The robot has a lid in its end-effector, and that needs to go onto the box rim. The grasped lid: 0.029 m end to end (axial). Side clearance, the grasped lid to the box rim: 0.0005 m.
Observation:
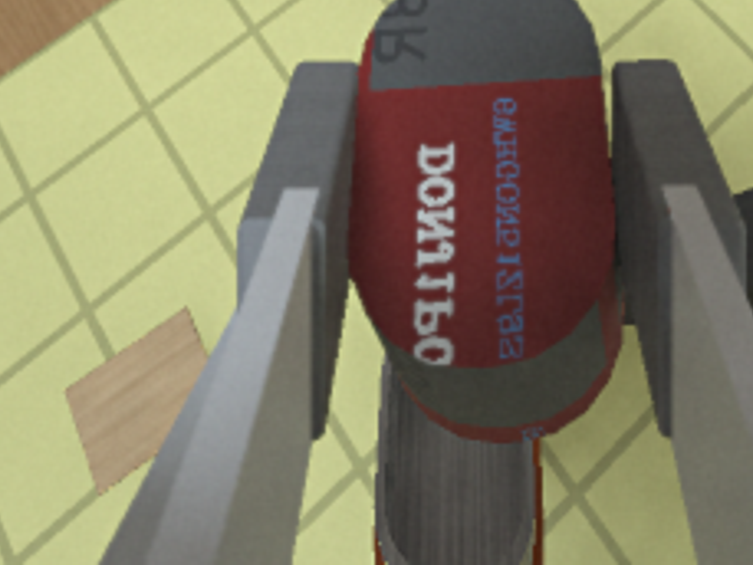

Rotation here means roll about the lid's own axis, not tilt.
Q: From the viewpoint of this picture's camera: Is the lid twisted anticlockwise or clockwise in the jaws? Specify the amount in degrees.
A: 0°
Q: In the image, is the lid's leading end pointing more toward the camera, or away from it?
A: away
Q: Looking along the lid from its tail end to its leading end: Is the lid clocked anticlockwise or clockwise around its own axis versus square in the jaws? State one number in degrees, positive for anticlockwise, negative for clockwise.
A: 0
